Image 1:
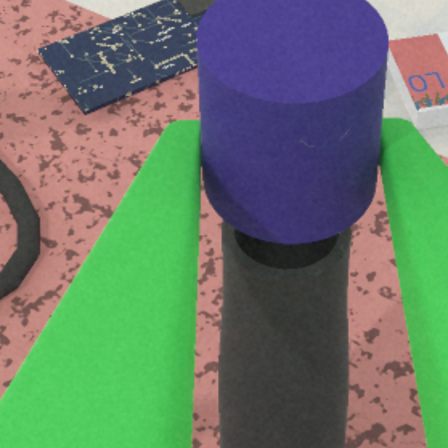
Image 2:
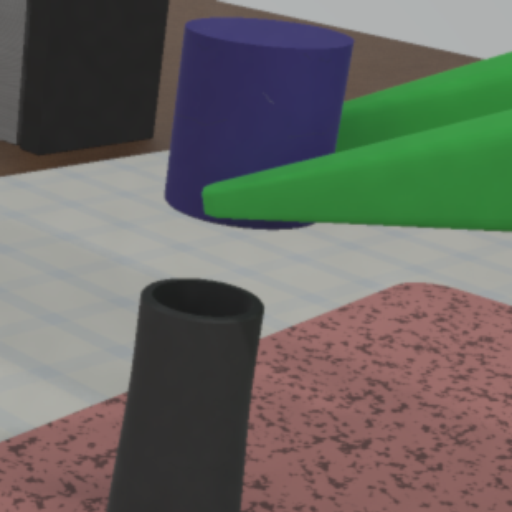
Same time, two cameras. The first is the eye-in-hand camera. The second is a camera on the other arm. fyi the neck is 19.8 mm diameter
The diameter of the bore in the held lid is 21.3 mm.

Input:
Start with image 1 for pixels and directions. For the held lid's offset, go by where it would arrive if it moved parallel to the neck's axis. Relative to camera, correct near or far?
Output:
Far
